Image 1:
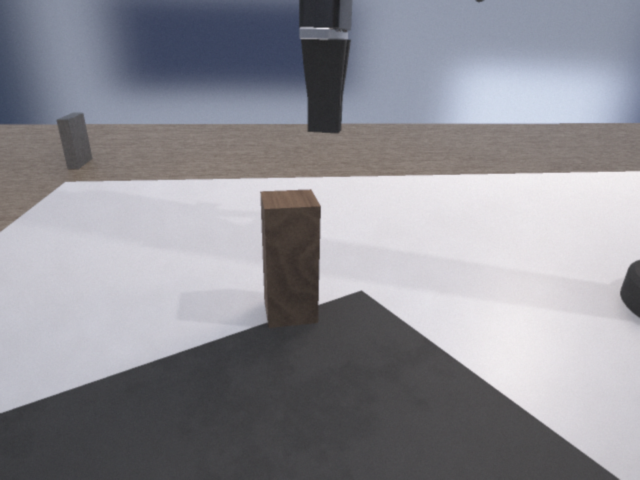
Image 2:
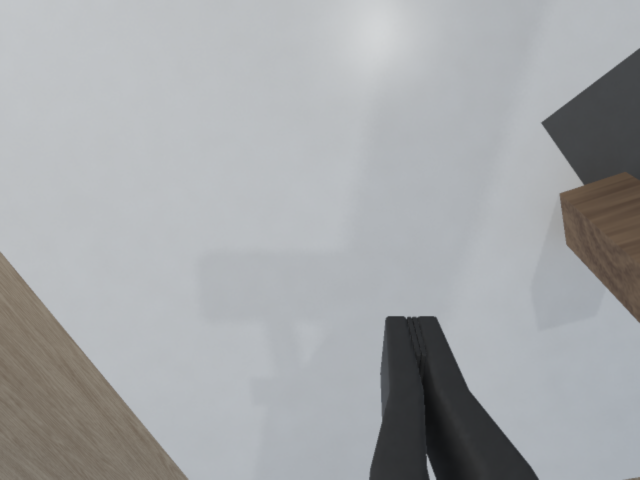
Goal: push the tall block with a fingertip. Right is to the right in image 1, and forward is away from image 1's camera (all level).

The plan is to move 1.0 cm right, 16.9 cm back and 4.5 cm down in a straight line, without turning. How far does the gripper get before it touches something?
About 8.2 cm
